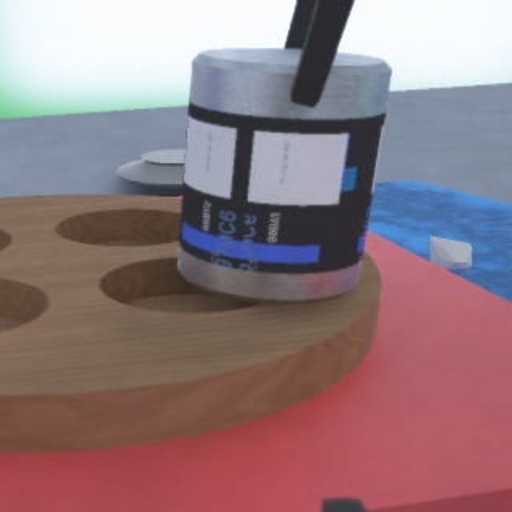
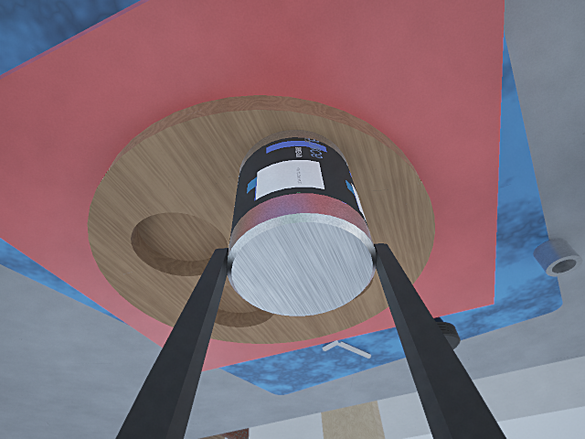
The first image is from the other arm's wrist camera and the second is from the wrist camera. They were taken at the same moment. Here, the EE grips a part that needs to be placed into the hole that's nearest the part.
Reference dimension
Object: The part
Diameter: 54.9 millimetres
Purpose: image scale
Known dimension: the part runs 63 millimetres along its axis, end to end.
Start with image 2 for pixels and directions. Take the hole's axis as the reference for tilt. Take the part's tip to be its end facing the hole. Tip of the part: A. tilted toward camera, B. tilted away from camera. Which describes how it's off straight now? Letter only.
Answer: B
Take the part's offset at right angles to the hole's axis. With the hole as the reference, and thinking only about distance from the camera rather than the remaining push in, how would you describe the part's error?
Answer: Closer to the camera than the target
